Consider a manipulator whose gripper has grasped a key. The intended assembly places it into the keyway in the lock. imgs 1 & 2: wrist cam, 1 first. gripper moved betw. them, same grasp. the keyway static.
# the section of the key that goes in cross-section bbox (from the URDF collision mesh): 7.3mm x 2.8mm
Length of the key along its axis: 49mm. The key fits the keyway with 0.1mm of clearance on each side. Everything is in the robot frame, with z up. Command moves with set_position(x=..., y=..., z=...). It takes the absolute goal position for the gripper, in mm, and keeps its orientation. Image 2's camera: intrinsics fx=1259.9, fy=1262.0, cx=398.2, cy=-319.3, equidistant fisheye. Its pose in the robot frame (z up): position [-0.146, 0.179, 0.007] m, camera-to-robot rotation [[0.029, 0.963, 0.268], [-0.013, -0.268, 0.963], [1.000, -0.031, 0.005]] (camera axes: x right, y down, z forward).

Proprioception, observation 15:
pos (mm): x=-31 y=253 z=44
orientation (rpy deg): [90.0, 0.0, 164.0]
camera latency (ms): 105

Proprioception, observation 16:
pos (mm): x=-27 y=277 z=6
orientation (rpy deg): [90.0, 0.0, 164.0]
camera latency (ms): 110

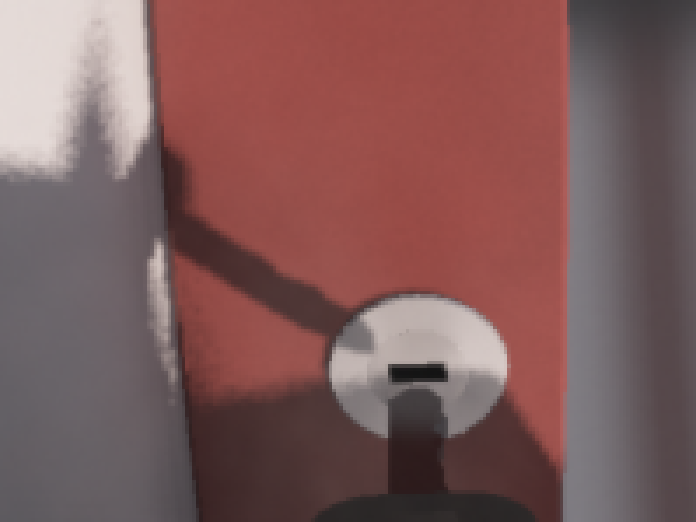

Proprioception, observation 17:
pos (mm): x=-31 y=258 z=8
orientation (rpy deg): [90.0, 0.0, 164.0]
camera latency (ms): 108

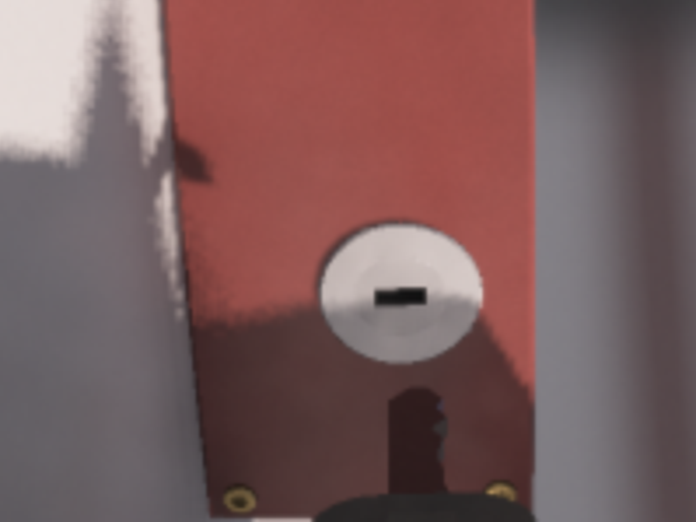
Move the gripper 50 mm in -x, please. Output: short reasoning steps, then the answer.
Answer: Now at x=-31 y=258 z=8
Move by x=-50 y=0 z=0
x: -31 - 50 = -81
y: 258 + 0 = 258
z: 8 + 0 = 8
Answer: set_position(x=-81, y=258, z=8)
